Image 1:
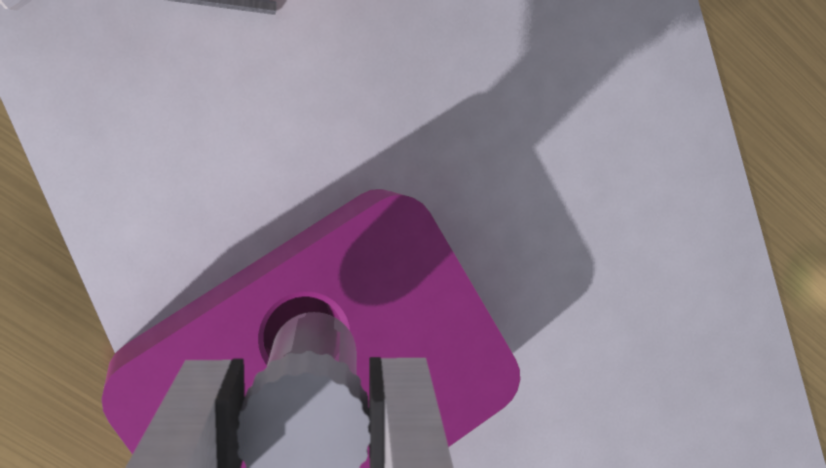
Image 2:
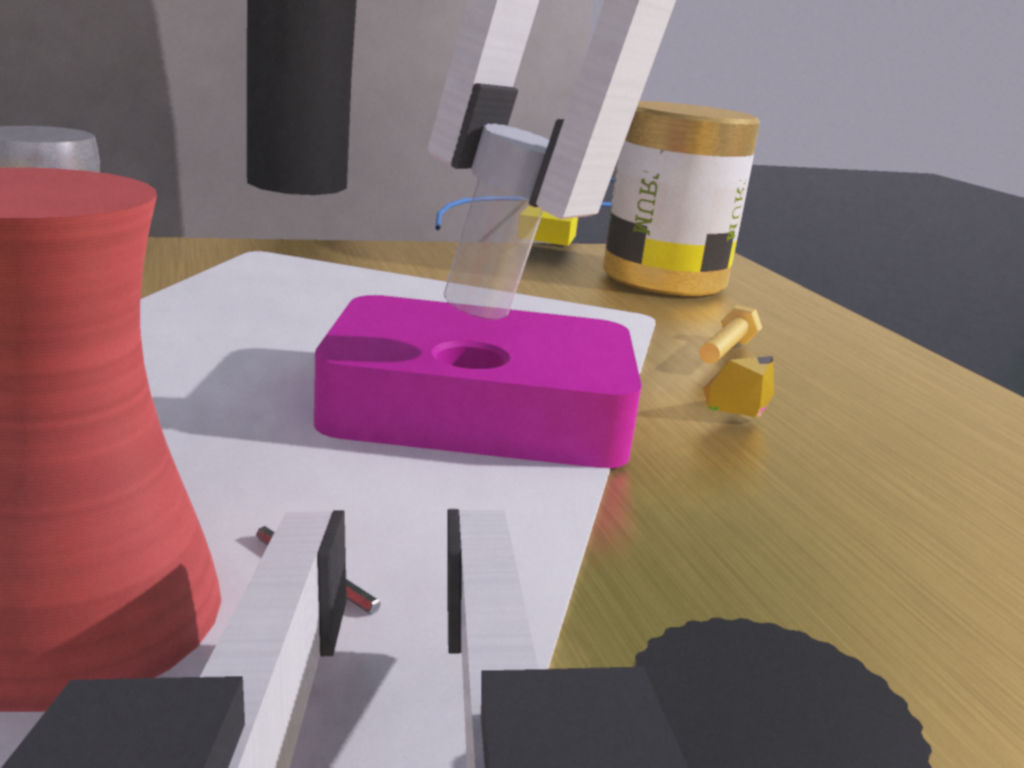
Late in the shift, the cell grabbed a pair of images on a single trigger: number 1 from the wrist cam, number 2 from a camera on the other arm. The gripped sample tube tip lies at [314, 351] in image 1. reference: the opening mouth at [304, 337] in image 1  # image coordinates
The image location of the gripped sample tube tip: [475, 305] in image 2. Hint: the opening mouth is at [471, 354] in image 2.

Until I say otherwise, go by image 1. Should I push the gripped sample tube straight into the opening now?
No. Swing the gripped sample tube's tail end 12° right and 4° up in the image, pivoting on its tip. Then slide it straight in.

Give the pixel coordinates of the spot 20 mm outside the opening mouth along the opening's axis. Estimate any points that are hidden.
[317, 356]

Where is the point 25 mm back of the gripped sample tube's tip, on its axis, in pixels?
[309, 387]

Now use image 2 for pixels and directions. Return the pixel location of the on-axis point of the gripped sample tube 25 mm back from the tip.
[500, 228]

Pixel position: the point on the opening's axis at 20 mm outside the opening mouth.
[476, 291]

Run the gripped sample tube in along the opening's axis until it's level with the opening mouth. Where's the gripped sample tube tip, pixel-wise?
[470, 354]

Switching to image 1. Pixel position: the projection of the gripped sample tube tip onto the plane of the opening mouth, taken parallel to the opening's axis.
[304, 336]

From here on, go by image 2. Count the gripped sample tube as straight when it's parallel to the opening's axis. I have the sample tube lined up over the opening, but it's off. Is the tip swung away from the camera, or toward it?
Away from the camera.

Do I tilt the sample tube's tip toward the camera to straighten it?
Yes.
